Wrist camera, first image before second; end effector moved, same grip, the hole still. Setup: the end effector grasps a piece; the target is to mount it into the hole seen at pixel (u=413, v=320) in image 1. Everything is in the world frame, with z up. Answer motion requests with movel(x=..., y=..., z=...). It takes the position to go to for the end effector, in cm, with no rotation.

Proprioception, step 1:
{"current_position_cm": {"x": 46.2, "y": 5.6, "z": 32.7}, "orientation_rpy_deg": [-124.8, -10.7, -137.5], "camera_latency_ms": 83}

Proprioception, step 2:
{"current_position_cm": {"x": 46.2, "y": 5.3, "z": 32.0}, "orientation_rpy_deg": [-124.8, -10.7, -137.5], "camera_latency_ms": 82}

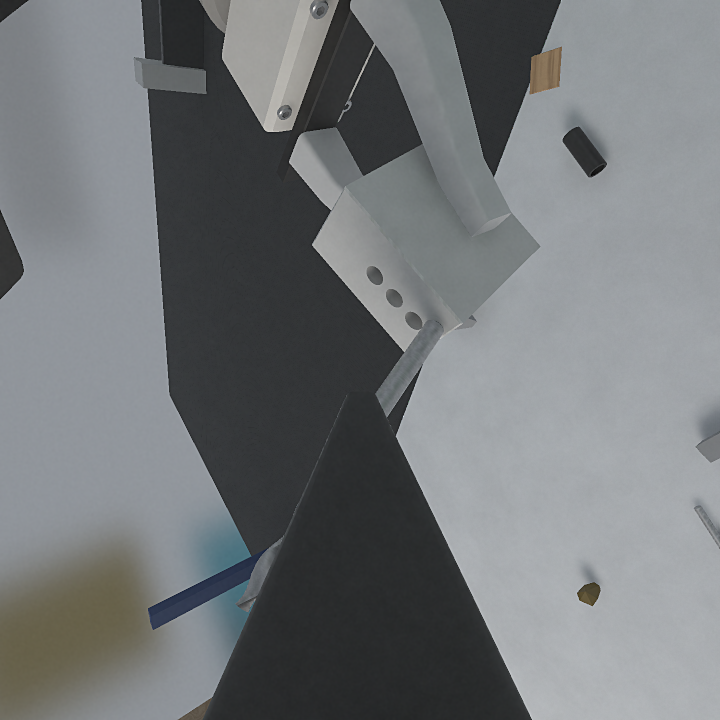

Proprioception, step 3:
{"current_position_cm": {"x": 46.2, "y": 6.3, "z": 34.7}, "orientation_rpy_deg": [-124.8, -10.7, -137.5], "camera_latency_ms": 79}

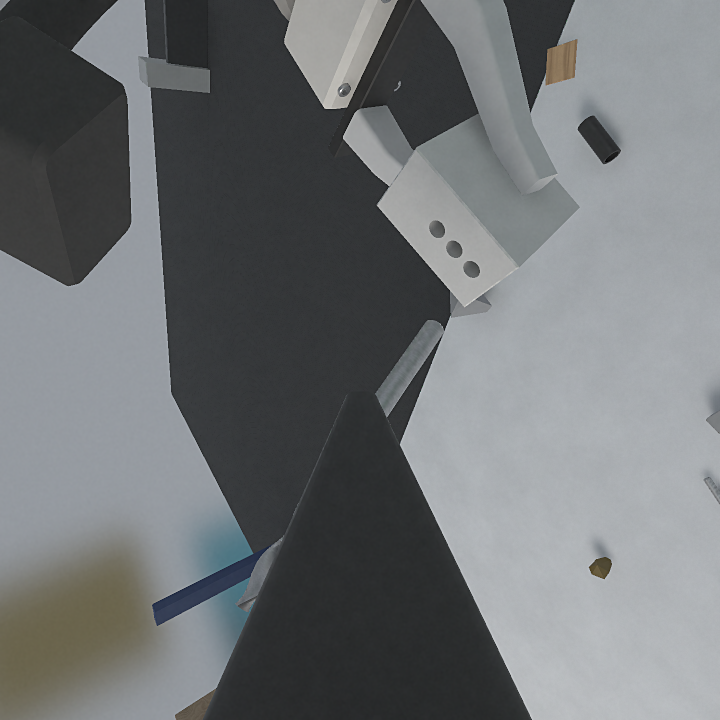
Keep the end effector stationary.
movel(x=46.2, y=6.3, z=34.7)
